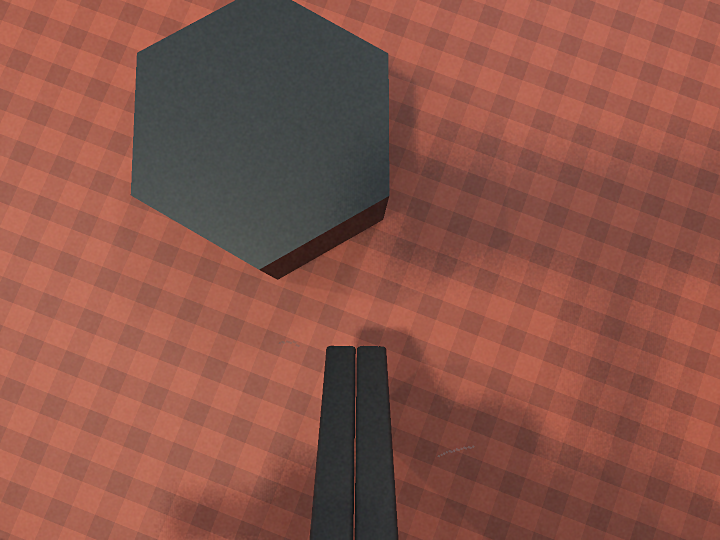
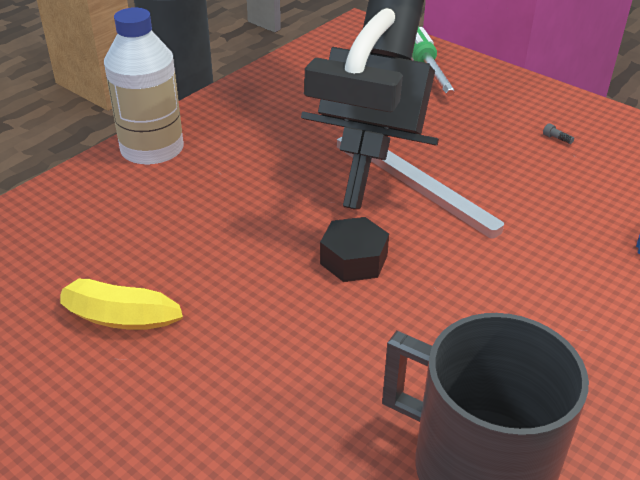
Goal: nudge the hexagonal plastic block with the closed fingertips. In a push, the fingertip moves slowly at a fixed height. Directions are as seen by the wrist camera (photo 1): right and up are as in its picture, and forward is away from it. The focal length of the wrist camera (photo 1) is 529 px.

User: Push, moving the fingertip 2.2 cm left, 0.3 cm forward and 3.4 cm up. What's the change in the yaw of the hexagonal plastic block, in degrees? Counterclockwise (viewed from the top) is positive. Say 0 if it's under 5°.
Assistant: -23

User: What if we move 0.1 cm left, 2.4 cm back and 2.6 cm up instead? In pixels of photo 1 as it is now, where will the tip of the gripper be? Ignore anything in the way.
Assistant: (345, 251)

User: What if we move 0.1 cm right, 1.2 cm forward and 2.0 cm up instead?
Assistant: (361, 282)
